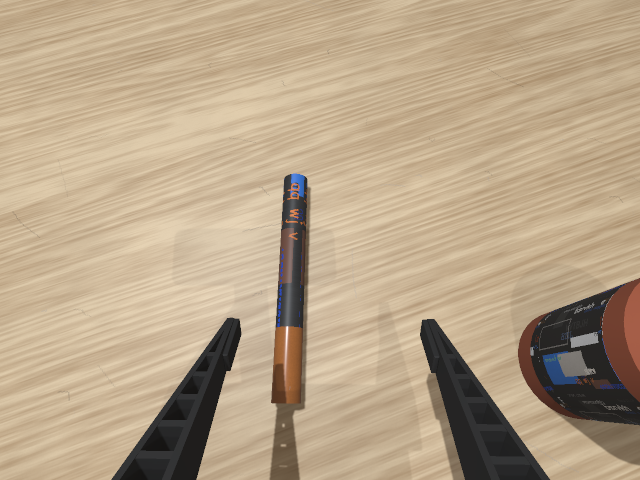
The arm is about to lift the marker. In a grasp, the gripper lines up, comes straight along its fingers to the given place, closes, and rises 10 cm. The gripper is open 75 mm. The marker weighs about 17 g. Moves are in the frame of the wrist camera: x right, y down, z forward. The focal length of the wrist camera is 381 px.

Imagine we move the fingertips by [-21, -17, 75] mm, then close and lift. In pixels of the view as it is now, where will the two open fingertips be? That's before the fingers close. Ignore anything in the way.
[231, 270] and [353, 271]

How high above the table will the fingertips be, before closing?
10 mm

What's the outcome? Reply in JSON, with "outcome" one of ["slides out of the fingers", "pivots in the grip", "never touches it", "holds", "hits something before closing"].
{"outcome": "holds"}

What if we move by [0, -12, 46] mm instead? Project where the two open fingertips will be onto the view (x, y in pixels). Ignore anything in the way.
[258, 284] and [398, 284]

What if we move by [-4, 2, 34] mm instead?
[247, 314] and [395, 315]
